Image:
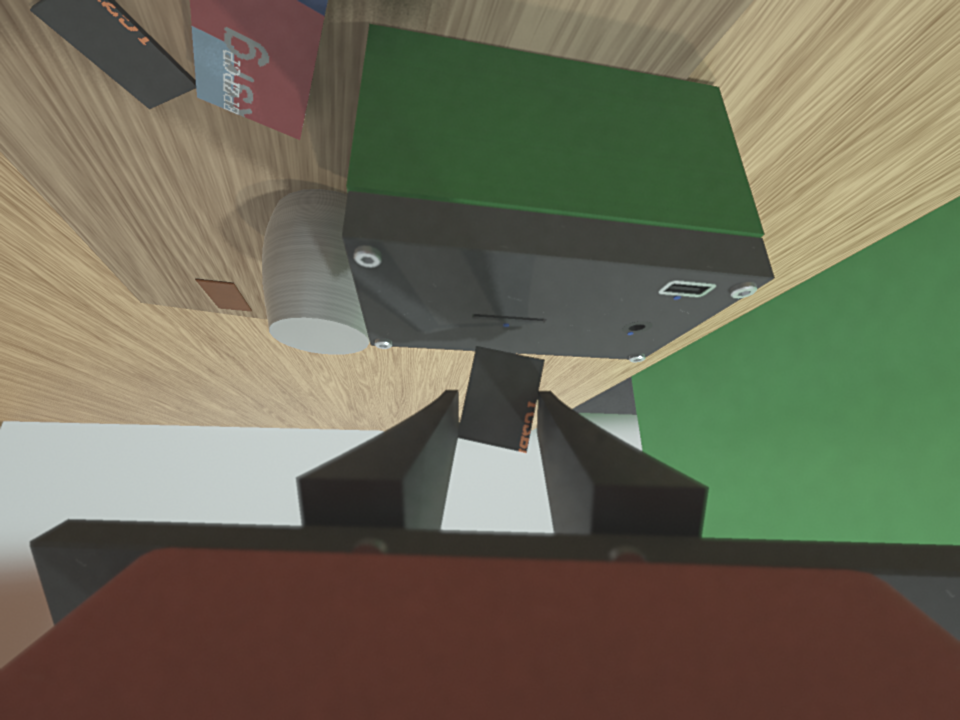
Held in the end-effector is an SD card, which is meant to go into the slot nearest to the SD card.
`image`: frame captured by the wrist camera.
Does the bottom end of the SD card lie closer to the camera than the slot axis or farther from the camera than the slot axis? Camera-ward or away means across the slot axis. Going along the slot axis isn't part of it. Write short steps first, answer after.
Leading end at (510, 352), slot at (509, 318)
Gap along the axis ≈ 10.1 mm
Pushed straight in, it lands at (509, 326)
Its miss has a component of 7.4 px farther from the camera
Scale that way ≈ 1.25 px/mm
Offset = 7.4 / 1.25 = 5.9 mm
=> farther
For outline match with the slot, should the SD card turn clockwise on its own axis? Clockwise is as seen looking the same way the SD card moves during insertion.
yes
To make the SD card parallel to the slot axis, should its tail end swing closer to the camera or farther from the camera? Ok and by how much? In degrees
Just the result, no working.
closer, 13°
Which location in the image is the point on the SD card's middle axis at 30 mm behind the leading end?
(492, 439)
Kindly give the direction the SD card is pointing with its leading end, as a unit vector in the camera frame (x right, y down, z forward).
[0.21, -0.97, 0.10]
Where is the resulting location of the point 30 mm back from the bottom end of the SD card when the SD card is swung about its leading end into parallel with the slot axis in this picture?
(513, 441)
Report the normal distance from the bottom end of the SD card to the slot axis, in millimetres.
5.9 mm
